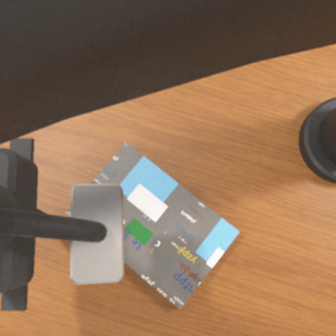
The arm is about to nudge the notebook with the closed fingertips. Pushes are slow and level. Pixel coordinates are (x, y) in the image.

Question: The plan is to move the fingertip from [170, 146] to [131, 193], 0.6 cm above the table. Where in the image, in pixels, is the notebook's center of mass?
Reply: [152, 222]

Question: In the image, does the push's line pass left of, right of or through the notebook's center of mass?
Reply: Left of it

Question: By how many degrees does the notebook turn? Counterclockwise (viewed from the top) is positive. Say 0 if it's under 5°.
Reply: 21
